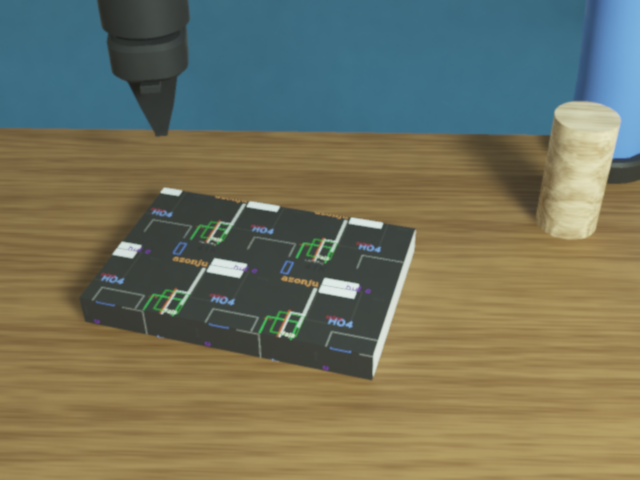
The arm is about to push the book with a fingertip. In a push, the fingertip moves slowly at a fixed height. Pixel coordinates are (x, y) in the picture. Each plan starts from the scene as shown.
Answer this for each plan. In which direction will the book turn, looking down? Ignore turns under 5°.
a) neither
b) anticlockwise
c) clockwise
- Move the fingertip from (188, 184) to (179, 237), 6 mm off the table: b
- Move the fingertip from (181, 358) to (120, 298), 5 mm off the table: c
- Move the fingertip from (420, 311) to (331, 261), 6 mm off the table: b
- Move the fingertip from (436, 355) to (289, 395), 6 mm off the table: c
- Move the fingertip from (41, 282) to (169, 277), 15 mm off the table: a
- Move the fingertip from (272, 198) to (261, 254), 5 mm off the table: a
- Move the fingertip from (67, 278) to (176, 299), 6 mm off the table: b
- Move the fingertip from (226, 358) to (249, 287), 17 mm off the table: a
